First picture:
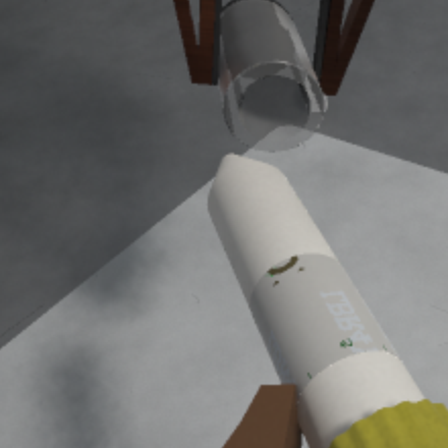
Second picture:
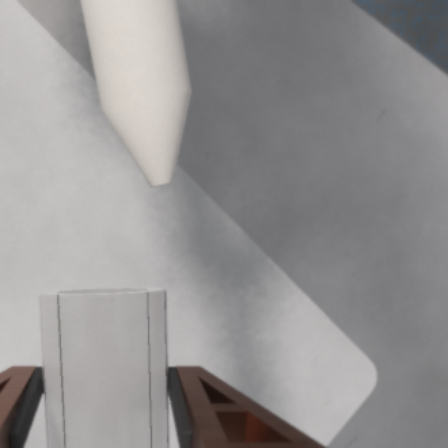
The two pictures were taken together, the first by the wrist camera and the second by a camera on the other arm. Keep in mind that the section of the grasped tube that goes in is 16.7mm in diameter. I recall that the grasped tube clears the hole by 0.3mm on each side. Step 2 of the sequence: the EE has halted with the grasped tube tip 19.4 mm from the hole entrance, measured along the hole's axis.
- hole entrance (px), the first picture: (275, 109)
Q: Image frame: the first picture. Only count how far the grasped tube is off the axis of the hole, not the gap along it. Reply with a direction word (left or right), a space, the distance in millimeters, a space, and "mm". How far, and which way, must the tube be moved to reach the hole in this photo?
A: right 12.2 mm
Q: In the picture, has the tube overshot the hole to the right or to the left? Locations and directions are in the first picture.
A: It has overshot to the left.
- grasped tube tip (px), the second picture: (161, 184)
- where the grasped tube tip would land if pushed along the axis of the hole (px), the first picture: (223, 119)
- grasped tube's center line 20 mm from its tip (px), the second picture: (141, 73)
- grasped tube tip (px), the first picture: (230, 162)
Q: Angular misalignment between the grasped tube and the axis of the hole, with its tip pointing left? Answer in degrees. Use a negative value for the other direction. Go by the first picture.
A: +10
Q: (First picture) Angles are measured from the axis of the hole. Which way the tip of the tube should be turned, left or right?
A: It should be turned to the right.
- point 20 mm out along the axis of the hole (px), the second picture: (98, 181)
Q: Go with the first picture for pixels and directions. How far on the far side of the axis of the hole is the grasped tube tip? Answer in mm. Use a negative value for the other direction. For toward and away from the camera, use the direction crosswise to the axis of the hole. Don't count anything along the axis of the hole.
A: +0.1
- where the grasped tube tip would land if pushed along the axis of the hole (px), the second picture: (163, 287)
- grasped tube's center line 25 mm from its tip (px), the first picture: (264, 227)
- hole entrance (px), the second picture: (102, 290)
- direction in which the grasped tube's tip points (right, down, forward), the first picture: [-0.42, -0.57, 0.71]
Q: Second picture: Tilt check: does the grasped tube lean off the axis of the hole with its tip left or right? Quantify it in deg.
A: 10 degrees right
